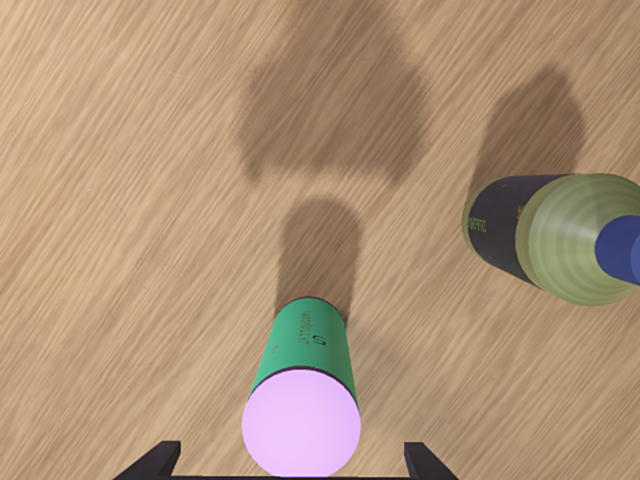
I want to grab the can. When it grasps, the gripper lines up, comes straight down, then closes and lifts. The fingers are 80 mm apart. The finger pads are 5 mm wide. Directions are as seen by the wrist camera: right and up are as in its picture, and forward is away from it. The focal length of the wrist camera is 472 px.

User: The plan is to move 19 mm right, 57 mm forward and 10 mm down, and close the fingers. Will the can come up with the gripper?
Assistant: No

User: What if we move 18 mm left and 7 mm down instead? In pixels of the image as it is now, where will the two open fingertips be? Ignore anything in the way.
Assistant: (130, 466) and (353, 467)

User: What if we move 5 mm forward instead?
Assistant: (184, 440) and (401, 442)
